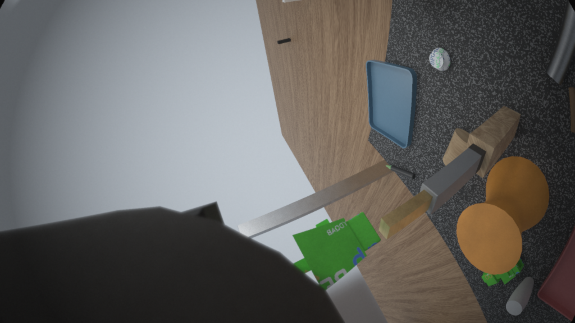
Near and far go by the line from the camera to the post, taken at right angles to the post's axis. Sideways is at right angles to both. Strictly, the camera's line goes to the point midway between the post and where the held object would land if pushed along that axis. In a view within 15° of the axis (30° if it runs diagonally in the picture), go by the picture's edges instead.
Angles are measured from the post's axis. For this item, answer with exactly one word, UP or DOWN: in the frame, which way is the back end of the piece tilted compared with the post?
DOWN
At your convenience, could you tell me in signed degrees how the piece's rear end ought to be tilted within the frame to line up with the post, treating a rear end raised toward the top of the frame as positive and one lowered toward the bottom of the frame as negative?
+3°
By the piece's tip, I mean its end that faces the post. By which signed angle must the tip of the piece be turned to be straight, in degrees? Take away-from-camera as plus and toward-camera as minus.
+6°
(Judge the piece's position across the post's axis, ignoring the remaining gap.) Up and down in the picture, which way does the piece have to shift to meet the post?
Down
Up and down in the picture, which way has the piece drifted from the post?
Up
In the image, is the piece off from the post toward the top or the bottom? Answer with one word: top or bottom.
top
